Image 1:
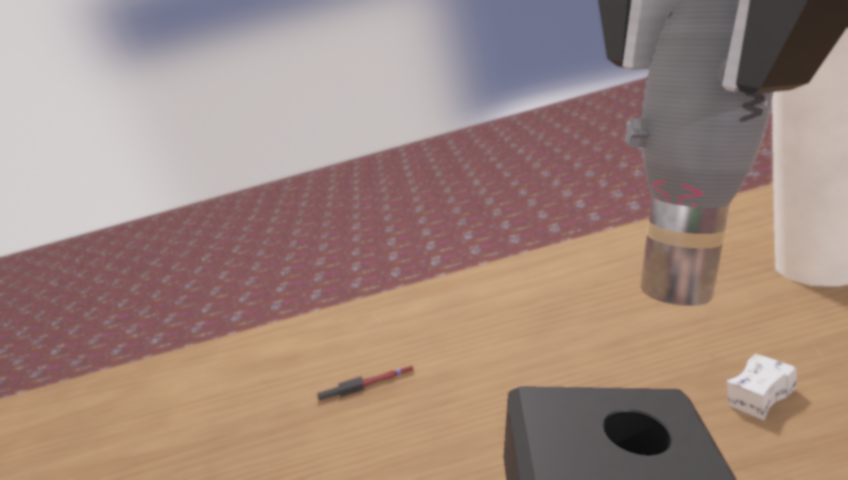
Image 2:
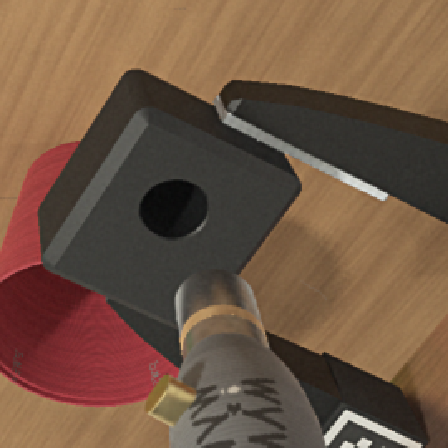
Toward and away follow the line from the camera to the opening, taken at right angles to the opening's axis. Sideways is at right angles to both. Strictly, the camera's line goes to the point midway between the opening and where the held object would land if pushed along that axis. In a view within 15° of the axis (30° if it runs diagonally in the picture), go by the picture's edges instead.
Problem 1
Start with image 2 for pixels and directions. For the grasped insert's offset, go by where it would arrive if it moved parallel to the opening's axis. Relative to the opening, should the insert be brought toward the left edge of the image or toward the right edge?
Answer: It should be brought toward the left edge.

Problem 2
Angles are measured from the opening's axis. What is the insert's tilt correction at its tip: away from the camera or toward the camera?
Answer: The tip needs 5° toward the camera.

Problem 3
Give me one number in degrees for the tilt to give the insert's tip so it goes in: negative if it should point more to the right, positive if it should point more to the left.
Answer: +4°

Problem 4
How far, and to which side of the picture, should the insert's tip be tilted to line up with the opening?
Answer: 4° to the left

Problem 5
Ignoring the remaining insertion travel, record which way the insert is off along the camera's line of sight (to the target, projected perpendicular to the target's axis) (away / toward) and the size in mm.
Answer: Toward, 2 mm

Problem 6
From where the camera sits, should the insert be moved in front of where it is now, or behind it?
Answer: behind

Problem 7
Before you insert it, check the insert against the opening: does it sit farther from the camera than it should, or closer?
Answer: Closer
